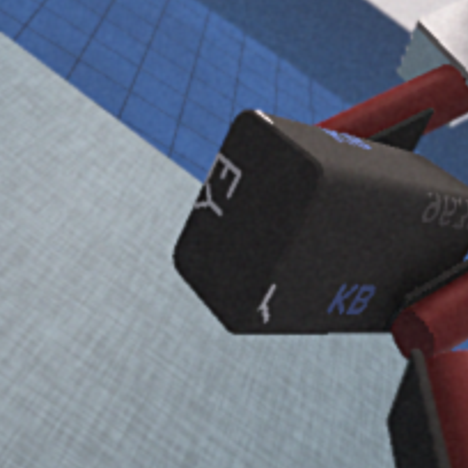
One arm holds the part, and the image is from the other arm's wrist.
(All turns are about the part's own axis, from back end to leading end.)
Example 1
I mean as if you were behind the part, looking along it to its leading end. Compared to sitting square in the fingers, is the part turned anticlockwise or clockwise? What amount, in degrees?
17° clockwise
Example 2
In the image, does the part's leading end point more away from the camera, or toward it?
Toward
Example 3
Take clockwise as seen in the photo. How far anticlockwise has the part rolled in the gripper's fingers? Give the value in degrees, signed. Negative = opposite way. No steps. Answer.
+17
